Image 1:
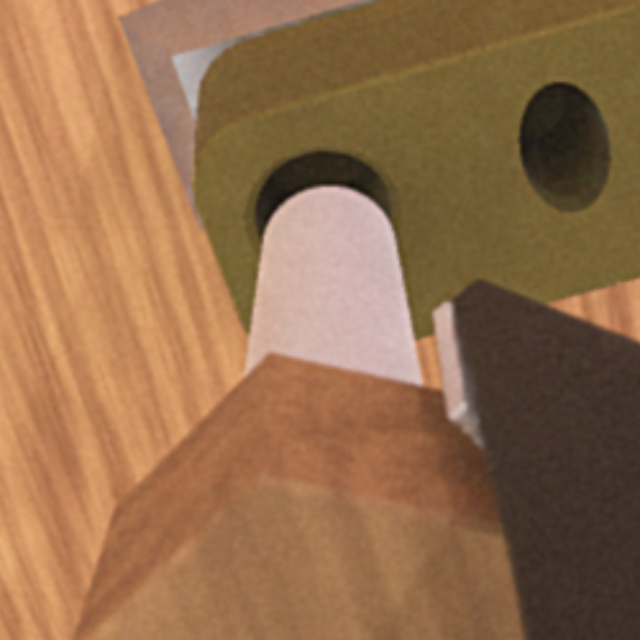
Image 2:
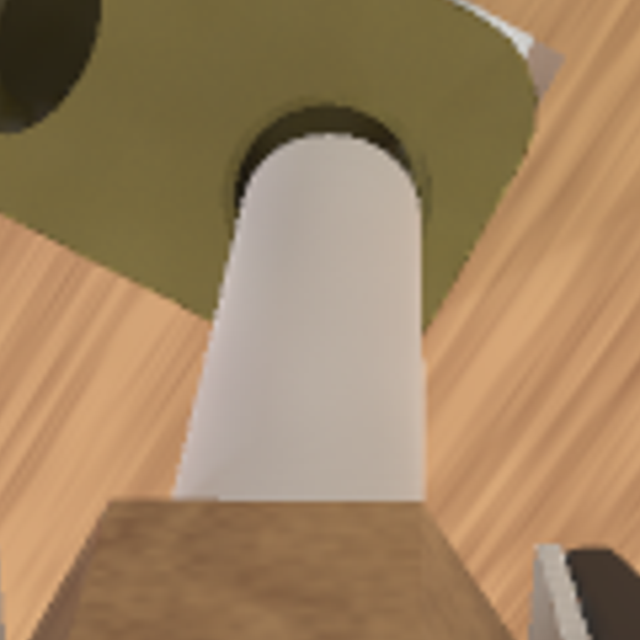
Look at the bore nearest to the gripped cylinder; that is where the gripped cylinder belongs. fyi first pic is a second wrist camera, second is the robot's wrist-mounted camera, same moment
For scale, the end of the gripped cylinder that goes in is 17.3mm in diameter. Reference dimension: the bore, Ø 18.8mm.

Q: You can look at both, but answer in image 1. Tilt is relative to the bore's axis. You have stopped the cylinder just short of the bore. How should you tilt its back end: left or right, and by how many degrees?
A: Right, 2°
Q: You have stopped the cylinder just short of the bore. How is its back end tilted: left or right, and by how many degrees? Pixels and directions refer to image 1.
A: Left, 2°
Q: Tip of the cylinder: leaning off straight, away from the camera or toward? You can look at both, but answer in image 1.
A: Away
